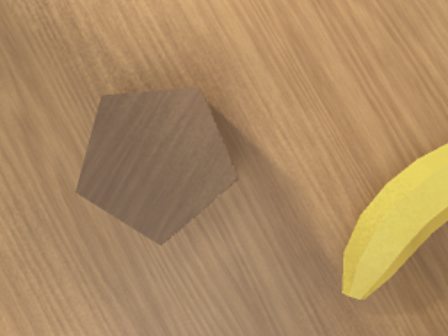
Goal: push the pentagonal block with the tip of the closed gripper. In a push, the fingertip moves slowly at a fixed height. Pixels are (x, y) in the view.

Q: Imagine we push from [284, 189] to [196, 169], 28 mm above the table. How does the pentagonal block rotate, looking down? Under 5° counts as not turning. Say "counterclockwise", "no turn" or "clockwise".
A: no turn
